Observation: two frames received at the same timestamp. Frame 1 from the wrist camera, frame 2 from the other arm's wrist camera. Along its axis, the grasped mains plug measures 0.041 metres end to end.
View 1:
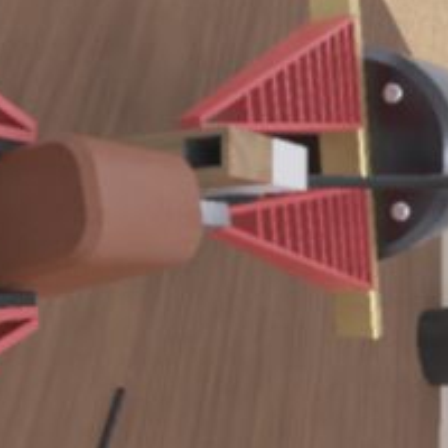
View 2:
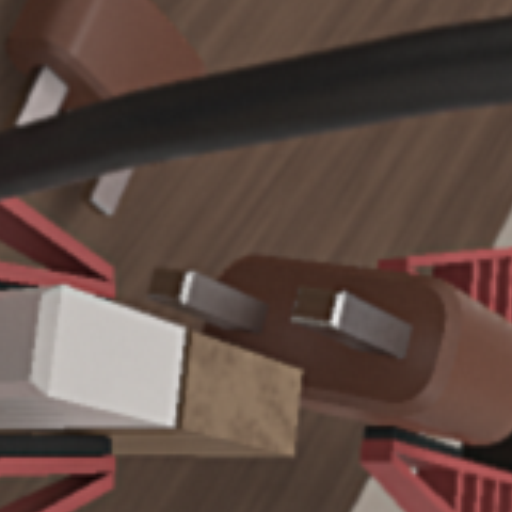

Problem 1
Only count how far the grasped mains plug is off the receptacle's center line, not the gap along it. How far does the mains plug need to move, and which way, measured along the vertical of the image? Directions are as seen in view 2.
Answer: 15.0 mm toward the bottom
